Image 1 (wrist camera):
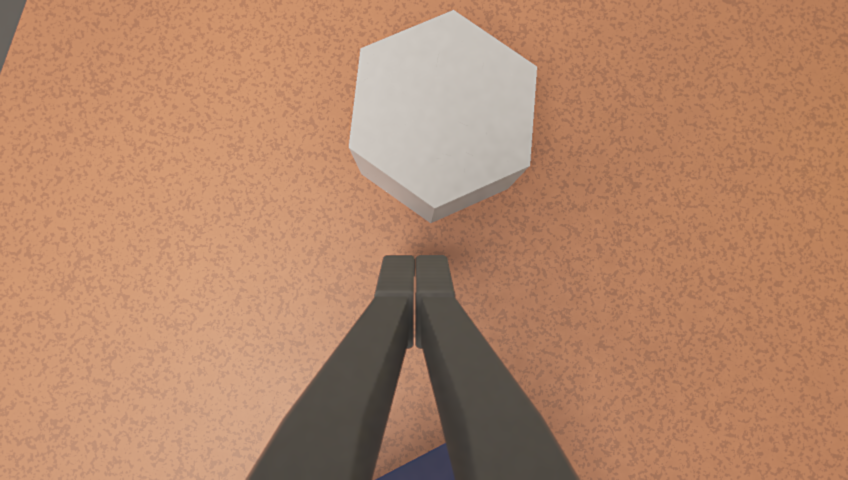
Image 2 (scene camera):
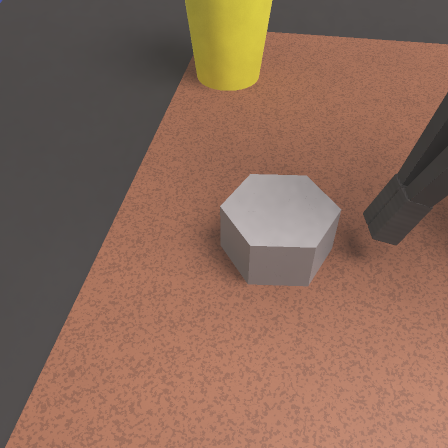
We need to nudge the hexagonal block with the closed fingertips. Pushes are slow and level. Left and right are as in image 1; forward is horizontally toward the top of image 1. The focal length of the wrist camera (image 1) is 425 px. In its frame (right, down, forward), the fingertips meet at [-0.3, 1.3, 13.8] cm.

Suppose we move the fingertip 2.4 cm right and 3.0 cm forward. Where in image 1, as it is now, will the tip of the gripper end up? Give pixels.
[485, 187]

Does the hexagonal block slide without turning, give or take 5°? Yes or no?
No
